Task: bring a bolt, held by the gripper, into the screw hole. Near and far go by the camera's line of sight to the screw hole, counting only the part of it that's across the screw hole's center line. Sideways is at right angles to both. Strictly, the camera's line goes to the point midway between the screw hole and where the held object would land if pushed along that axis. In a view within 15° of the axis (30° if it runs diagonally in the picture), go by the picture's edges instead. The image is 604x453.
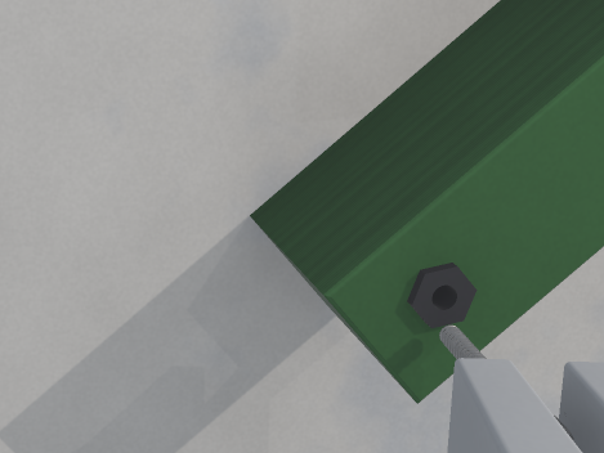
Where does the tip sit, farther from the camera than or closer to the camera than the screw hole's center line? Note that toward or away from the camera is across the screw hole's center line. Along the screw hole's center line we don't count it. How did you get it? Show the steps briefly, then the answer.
Tip at (449, 334), screw hole at (444, 297)
Gap along the axis ≈ 1.2 mm
Pushed straight in, it lands at (444, 330)
Its miss has a component of 22.2 px farther from the camera
Scale that way ≈ 6.42 px/mm
Offset = 22.2 / 6.42 = 3.5 mm
So: farther
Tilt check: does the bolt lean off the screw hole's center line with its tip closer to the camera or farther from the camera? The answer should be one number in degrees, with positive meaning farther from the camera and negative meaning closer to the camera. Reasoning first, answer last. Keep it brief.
Tip at (449, 334)
10 mm back along its center line: (481, 370)
If it were straight, that would be at (490, 370)
The difference has a component of 6.4 px closer to the camera
At about 6.87 px/mm, that's 6.4 / 6.87 = 0.9 mm
Its rear end leans asin(0.9 / 10) = 5° that way, so its tip points farther from the camera
So: 5
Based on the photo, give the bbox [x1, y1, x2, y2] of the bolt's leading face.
[439, 324, 460, 344]
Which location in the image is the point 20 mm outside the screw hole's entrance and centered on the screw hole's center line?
(532, 370)
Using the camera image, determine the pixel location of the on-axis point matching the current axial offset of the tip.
(449, 301)
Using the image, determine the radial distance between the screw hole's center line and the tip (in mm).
4.8 mm
